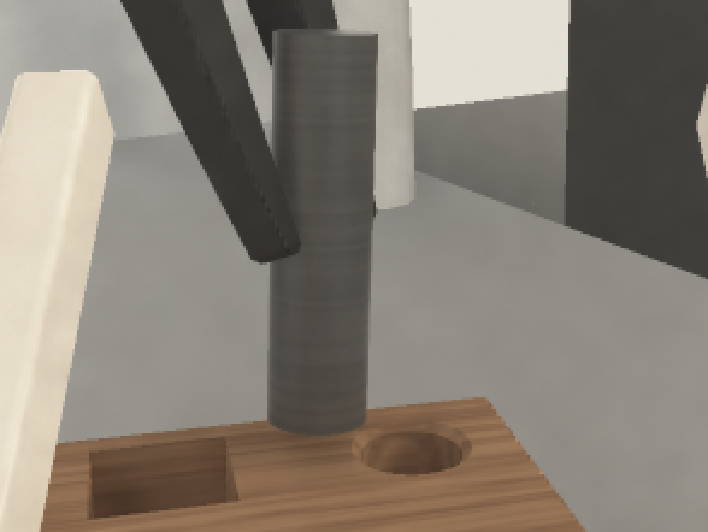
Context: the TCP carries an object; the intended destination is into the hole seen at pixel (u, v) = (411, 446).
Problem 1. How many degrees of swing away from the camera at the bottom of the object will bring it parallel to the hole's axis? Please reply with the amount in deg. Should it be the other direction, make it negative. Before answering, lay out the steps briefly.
Bottom at [317, 416]
50 mm back along its center line: [322, 197]
If it were straight, that would be at [311, 200]
The difference has a component of 4.6 px further from the camera
At about 1.21 px/mm, that's 4.6 / 1.21 = 3.8 mm
Its upper end leans asin(3.8 / 50) = 4° that way, so its bottom points nearer to the camera
Answer: 4
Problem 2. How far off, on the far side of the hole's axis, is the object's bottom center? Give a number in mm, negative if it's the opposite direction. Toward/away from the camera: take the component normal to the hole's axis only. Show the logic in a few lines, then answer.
Bottom at [317, 416], hole at [411, 446]
Gap along the axis ≈ 8.4 mm
Pushed straight in, it lands at [318, 451]
Its miss has a component of 3.0 px nearer to the camera
Scale that way ≈ 2.03 px/mm
Offset = 3.0 / 2.03 = 1.5 mm
Answer: -1.5
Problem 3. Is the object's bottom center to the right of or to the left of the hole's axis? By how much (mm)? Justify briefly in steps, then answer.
Bottom at [317, 416], hole at [411, 446]
Gap along the axis ≈ 8.4 mm
Pushed straight in, it lands at [318, 451]
Its miss has a component of 93.4 px to the left
Scale that way ≈ 4.43 px/mm
Offset = 93.4 / 4.43 = 21.1 mm
Answer: Left, 21.1 mm
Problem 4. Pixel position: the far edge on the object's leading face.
[318, 399]
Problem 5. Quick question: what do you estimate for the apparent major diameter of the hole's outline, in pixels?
102 px
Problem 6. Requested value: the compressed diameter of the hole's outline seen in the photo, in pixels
47 px
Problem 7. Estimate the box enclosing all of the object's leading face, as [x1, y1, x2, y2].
[266, 399, 366, 435]
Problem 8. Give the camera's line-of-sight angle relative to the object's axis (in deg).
69 degrees
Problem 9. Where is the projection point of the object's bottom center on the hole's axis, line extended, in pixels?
[411, 412]
